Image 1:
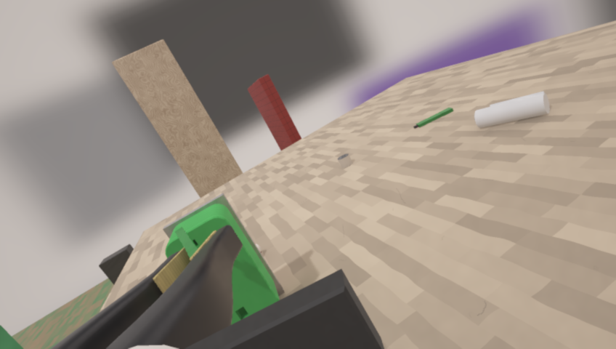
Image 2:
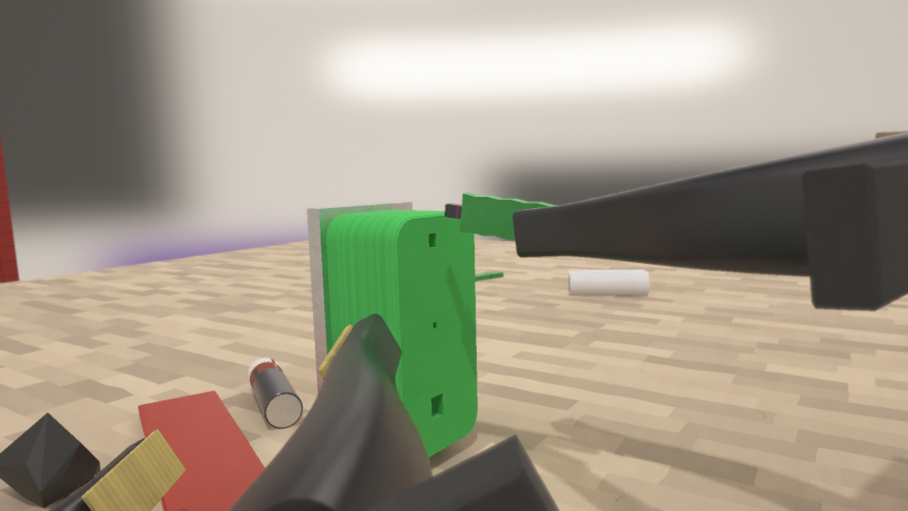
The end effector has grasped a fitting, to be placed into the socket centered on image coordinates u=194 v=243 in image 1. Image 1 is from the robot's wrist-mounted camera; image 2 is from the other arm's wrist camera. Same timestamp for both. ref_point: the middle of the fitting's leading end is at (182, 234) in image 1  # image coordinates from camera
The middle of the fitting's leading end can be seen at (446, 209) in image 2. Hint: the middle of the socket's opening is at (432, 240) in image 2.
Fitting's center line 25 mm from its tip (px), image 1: (192, 249)
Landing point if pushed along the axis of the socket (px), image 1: (183, 230)
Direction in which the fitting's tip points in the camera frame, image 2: [-0.92, -0.16, 0.37]
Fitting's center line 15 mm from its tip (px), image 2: (494, 216)

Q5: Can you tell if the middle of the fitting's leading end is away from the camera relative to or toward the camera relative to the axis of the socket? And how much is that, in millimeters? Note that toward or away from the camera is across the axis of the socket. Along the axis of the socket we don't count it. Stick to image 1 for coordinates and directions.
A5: Toward, 6.2 mm
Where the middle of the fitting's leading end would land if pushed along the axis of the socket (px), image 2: (430, 209)
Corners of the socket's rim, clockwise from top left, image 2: (428, 234), (435, 233), (436, 247), (429, 248)

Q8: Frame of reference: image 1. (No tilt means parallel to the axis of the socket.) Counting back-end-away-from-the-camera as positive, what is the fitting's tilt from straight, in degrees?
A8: -6 degrees
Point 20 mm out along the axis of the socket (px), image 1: (190, 258)
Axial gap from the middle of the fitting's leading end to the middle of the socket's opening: 6.2 mm
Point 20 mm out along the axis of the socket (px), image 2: (486, 244)

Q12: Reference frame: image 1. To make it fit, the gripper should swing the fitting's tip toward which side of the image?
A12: Right
